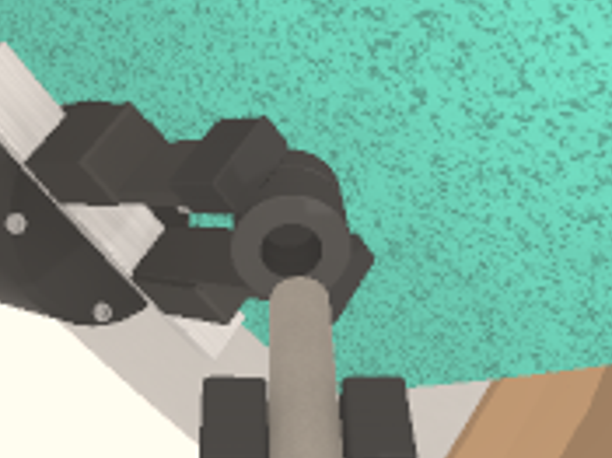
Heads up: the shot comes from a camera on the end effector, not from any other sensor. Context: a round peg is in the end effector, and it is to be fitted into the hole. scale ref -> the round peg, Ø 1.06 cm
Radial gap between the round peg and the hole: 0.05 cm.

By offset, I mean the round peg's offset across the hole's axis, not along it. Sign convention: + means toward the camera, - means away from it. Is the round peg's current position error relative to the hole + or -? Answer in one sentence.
The error is -.

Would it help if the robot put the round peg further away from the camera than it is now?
No
